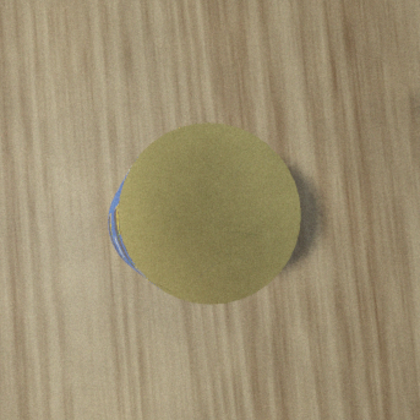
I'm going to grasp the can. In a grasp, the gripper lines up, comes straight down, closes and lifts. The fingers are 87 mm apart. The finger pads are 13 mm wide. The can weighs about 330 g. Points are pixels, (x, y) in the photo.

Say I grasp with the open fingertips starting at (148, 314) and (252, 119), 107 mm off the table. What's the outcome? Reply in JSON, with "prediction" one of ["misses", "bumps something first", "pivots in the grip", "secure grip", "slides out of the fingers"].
{"prediction": "secure grip"}
